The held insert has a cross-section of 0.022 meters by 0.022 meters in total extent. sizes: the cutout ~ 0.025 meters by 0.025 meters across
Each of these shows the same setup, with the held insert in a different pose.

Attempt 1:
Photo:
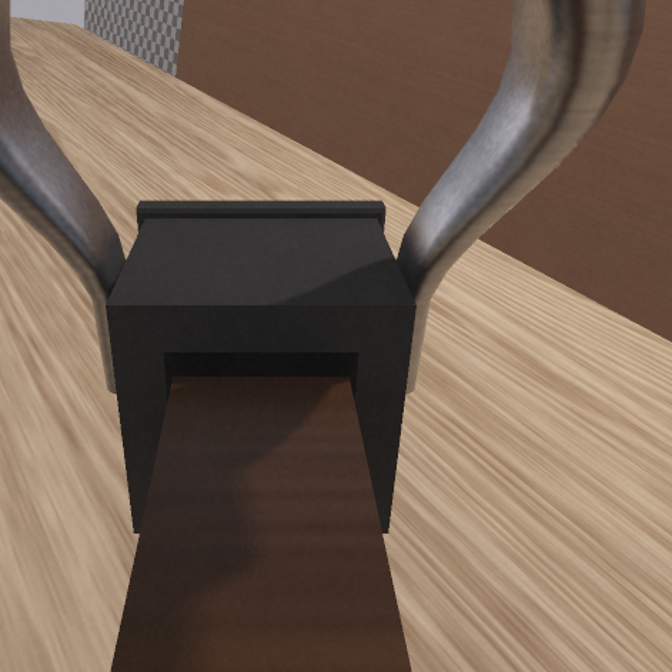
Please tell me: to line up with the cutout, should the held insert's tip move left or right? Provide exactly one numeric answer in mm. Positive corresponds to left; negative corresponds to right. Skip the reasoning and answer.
0.0
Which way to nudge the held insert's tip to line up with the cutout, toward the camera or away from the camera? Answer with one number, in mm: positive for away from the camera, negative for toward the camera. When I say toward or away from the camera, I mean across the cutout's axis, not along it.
0.0
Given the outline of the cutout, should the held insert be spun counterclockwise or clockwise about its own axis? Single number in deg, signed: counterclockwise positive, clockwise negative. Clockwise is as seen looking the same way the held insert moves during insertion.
0
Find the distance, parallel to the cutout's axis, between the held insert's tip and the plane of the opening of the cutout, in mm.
3.3 mm

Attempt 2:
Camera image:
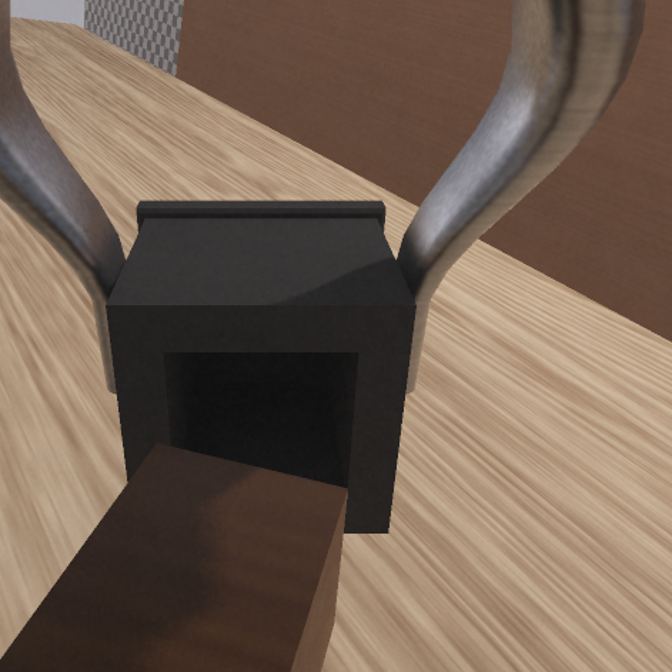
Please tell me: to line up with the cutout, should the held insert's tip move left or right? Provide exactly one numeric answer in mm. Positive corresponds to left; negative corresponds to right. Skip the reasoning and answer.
-1.5
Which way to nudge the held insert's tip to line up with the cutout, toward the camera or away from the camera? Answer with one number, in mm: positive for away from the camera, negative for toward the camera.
-2.4
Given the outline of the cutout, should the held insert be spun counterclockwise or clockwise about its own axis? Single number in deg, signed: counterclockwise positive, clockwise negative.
1
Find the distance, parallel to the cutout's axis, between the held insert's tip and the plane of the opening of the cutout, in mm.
17.0 mm

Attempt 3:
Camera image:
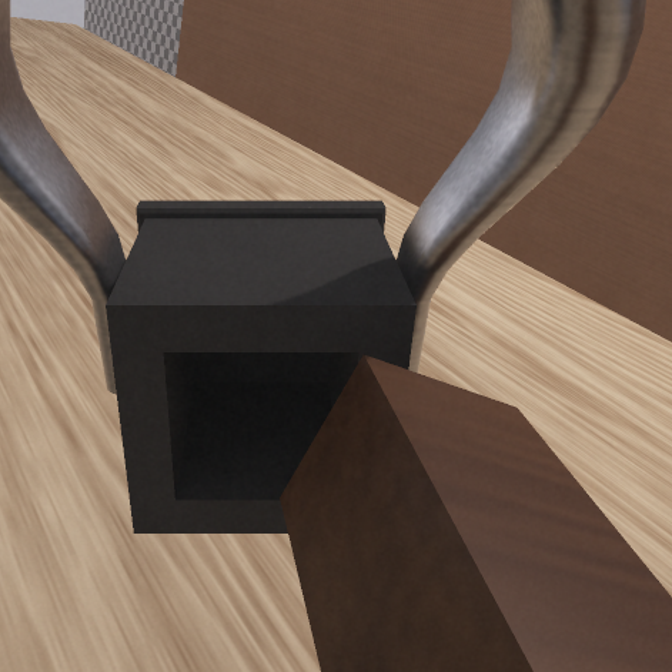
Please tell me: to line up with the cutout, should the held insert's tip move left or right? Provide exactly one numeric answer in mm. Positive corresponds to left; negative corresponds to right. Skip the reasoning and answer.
17.1
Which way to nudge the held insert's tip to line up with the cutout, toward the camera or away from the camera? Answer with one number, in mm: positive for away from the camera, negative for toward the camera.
0.9
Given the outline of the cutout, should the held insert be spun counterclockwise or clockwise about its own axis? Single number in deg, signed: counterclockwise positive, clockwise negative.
25
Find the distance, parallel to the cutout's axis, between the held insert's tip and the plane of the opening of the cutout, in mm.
9.0 mm

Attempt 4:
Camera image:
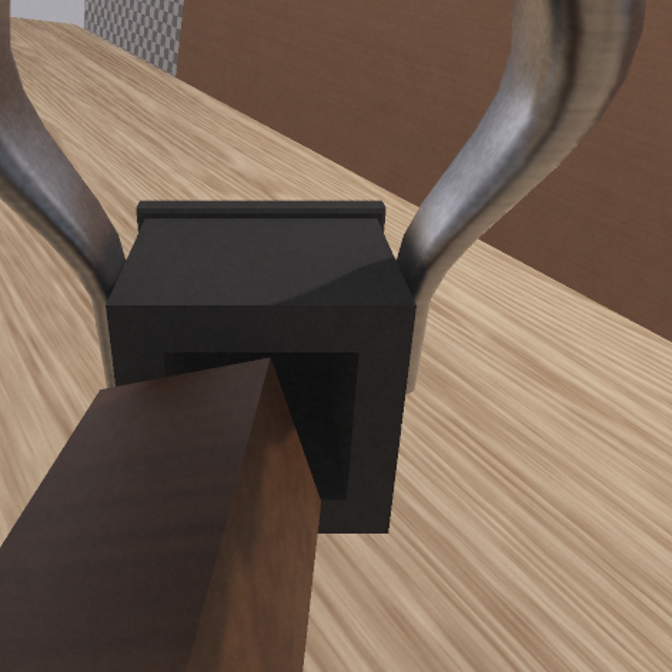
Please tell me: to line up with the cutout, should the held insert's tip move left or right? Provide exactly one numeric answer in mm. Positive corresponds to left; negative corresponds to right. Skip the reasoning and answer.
-6.2
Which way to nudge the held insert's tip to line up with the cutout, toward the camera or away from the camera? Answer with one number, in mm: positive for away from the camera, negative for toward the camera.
3.1
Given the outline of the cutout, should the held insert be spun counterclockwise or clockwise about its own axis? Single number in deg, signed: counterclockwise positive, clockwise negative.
-18
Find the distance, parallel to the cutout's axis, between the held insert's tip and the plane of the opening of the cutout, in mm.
7.8 mm

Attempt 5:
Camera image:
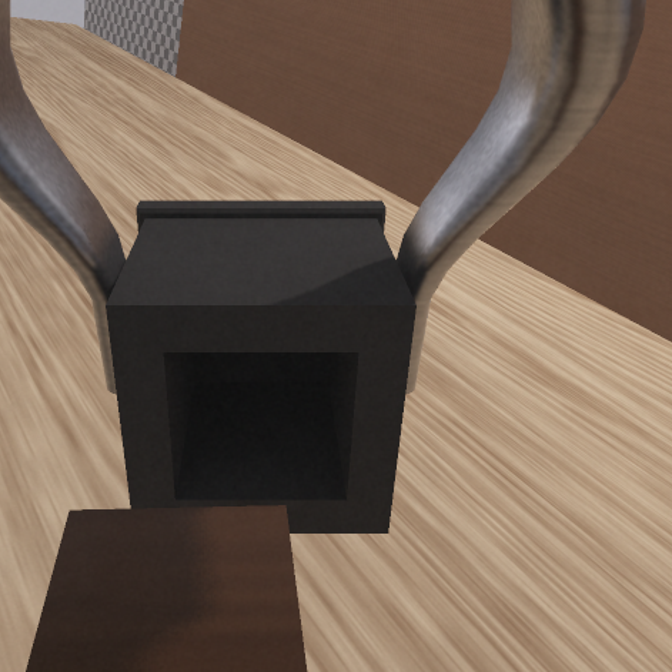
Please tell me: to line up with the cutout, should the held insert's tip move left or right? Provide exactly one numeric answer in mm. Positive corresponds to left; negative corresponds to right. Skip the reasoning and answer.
-8.4
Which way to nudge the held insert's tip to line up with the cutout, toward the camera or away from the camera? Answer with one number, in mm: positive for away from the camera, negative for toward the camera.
-4.1
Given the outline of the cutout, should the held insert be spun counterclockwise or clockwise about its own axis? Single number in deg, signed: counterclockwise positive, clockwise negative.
1
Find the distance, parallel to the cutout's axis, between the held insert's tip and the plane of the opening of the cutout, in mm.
22.8 mm
